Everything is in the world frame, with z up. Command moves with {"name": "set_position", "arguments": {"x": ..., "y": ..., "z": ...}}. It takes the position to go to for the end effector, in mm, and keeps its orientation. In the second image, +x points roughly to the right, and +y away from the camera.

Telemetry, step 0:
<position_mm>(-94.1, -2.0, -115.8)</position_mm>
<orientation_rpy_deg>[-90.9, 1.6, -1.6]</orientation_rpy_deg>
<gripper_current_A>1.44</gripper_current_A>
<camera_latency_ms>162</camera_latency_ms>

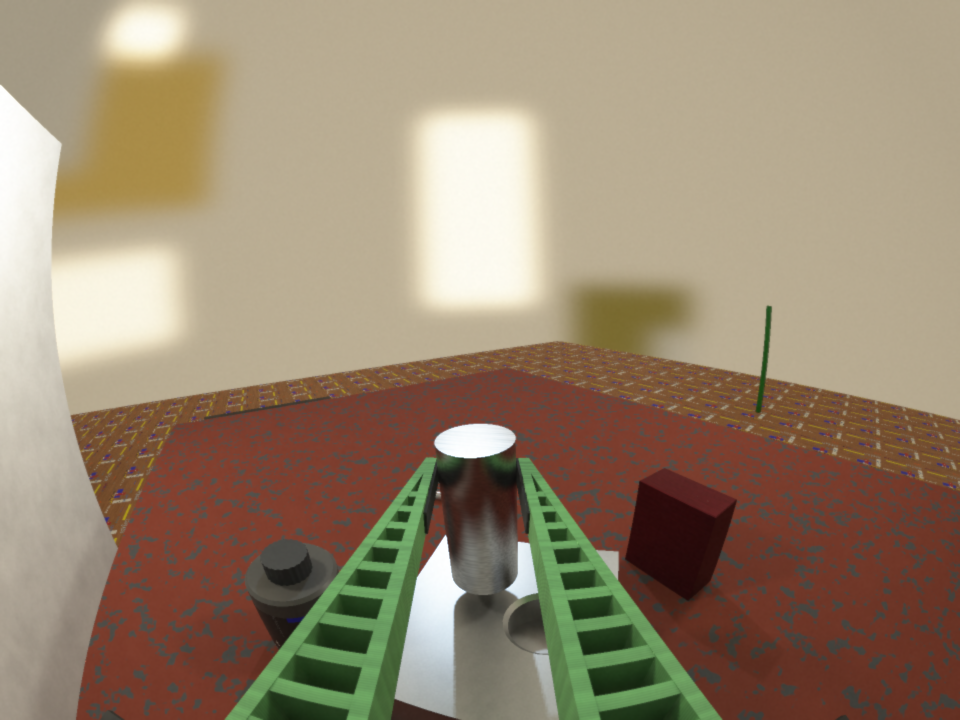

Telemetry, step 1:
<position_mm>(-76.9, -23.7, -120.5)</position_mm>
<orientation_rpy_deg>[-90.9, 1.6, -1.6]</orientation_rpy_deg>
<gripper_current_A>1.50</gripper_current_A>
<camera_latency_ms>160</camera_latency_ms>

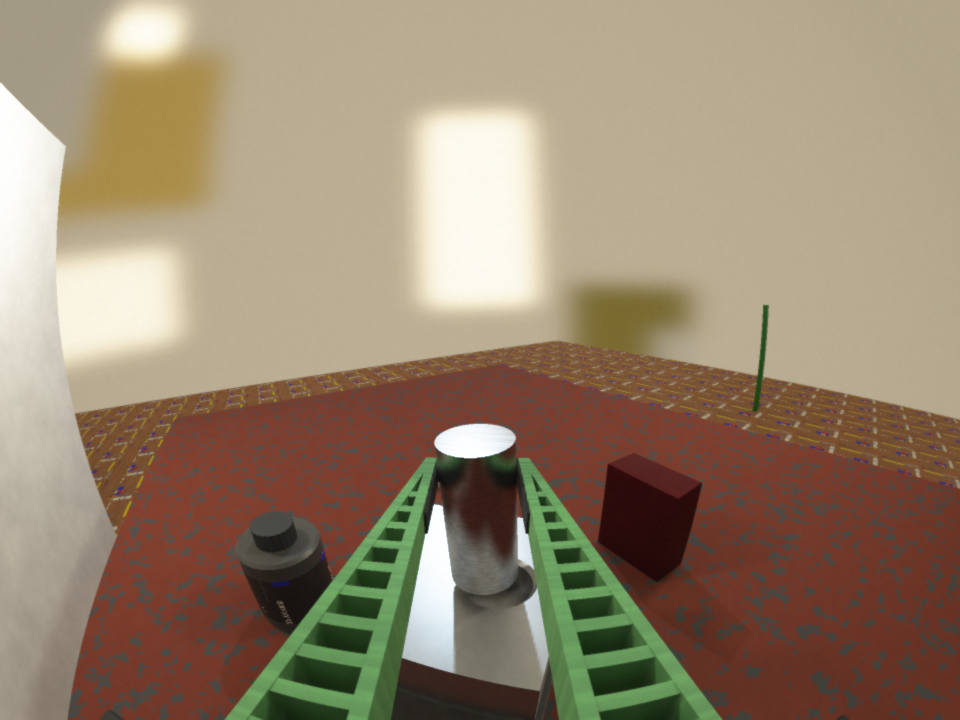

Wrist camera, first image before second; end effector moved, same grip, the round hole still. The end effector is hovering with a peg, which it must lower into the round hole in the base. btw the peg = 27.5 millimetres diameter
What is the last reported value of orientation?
[-90.9, 1.6, -1.6]

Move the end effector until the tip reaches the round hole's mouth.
{"name": "set_position", "arguments": {"x": -71.4, "y": -23.9, "z": -126.2}}
